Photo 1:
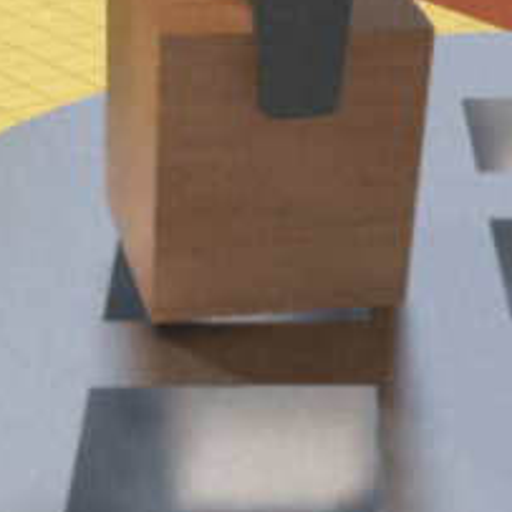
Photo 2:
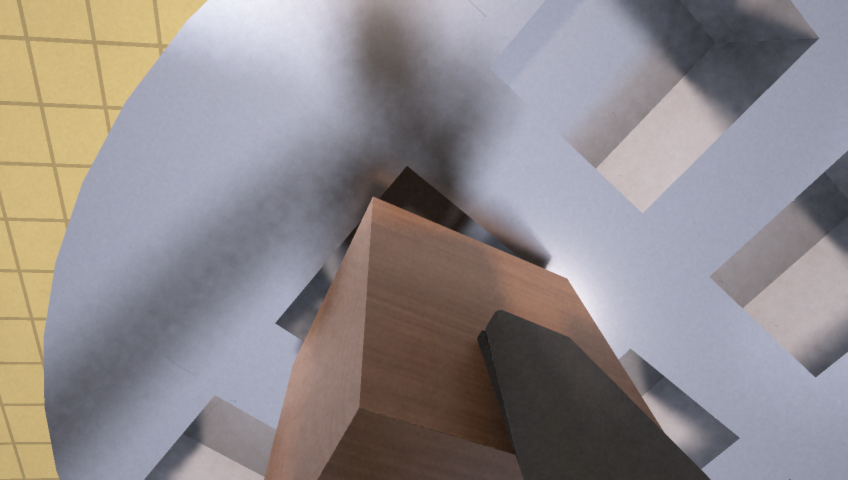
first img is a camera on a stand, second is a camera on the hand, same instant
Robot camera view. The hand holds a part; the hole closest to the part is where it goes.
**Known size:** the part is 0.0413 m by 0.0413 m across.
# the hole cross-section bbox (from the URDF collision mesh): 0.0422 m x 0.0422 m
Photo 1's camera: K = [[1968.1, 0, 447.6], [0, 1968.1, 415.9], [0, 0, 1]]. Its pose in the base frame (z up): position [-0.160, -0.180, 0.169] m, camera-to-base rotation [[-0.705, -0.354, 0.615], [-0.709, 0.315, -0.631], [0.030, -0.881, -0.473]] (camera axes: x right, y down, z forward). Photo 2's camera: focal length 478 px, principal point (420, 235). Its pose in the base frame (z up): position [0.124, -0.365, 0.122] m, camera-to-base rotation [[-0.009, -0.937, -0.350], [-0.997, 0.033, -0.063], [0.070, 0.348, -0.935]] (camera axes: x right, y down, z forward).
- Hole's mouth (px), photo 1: (240, 266)
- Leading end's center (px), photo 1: (250, 250)
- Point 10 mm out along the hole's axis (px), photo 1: (239, 210)
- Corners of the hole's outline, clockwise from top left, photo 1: (122, 217), (362, 218), (371, 320), (101, 321)
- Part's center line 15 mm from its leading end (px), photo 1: (255, 168)
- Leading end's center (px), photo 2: (426, 322)
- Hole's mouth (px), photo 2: (420, 307)
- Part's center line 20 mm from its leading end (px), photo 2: (435, 397)
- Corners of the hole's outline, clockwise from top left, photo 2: (407, 165), (562, 292), (430, 422), (274, 323)
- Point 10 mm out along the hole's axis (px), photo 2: (423, 333)
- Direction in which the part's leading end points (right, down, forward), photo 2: [-0.06, -0.45, 0.89]
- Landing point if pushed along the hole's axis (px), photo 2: (424, 314)
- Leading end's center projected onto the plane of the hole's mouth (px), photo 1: (250, 268)
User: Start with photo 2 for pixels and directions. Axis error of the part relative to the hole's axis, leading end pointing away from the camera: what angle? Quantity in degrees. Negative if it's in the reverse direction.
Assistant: -6.5
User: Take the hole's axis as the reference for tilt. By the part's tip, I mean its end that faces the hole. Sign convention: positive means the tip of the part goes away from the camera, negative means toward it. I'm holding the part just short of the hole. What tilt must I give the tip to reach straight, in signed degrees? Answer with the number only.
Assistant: 6.5
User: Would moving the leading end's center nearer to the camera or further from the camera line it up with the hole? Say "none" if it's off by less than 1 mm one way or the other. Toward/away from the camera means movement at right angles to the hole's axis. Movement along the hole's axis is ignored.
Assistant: Nearer
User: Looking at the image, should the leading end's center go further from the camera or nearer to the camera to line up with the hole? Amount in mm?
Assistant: 1.7 mm nearer
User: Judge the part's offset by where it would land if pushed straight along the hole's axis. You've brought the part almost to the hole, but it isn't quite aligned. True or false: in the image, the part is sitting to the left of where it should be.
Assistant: False
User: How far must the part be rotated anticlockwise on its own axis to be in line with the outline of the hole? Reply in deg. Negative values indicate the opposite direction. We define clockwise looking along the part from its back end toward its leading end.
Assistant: -14.6
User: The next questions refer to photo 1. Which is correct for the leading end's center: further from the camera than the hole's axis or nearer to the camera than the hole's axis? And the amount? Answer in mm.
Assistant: 0.7 mm nearer
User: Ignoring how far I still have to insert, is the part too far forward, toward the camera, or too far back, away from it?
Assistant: It's too far forward.
